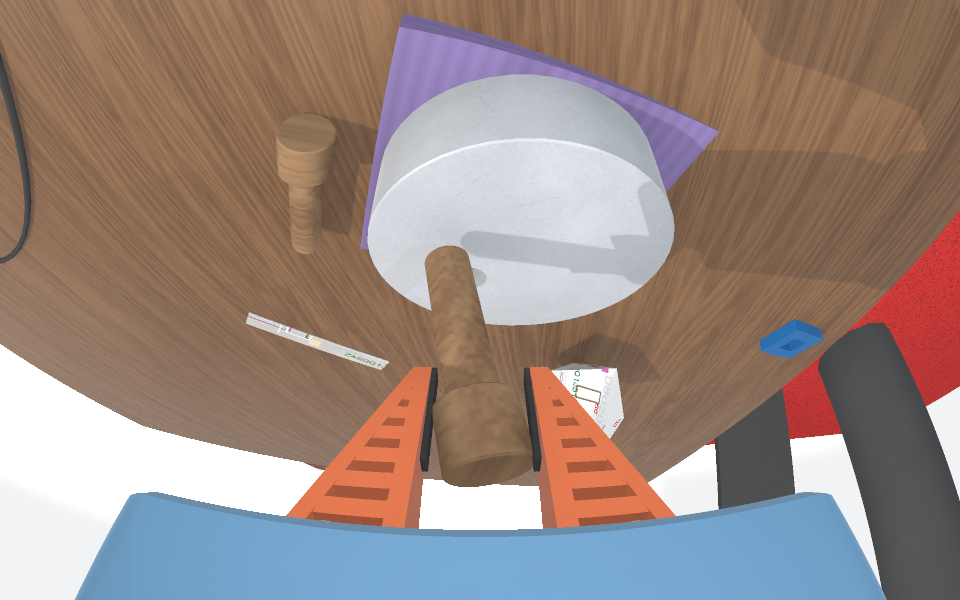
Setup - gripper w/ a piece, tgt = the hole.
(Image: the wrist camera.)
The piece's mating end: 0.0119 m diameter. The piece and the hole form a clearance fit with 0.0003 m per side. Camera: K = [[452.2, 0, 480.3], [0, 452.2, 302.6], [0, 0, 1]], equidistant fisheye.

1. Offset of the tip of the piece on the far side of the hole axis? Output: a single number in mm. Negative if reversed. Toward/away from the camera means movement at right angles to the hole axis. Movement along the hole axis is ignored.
-21
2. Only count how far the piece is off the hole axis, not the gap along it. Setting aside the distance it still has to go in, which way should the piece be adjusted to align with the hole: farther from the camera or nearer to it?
Farther
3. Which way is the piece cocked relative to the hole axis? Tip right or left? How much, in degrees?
Left, 10°
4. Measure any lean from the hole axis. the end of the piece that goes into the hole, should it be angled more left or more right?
right
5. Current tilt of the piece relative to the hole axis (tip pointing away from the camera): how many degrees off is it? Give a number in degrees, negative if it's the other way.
11
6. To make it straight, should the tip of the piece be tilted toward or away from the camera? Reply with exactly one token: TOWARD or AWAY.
TOWARD
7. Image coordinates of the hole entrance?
[466, 278]
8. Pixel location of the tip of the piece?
[446, 259]
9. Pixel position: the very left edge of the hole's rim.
[446, 277]
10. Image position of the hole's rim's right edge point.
[486, 279]
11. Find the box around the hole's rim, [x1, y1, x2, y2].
[446, 267, 486, 288]
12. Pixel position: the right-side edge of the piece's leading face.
[464, 257]
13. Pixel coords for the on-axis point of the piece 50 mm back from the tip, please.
[482, 434]
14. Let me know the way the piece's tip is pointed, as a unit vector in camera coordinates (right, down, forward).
[-0.19, -0.76, 0.62]
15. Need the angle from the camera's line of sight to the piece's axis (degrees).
45°
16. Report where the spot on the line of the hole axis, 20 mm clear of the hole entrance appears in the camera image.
[465, 336]
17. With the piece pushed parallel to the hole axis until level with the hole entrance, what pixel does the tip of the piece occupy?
[447, 237]
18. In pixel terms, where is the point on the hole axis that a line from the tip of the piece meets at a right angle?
[466, 298]
